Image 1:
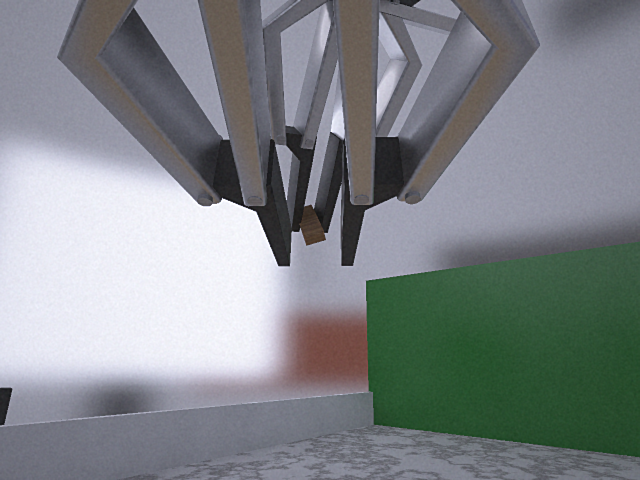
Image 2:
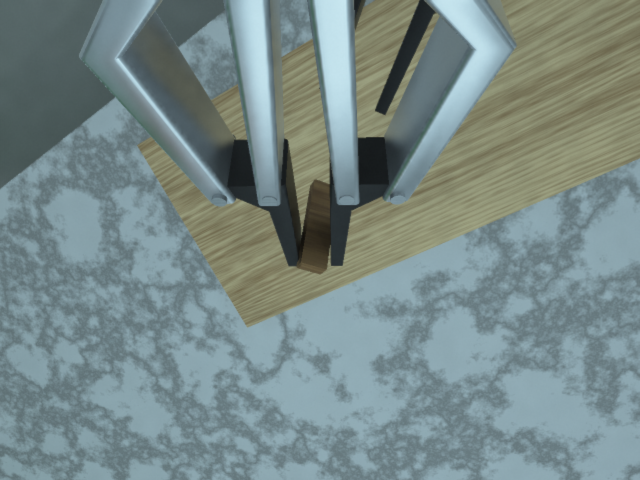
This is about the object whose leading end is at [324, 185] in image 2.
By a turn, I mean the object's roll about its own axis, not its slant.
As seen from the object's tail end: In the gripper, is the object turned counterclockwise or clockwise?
Clockwise

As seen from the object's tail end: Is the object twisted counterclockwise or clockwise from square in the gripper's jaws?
Clockwise

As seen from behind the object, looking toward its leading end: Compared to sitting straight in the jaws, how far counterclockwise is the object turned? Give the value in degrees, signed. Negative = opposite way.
-24

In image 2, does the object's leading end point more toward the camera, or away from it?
Away

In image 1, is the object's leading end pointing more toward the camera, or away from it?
Toward

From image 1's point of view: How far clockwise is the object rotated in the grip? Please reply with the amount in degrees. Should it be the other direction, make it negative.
-24
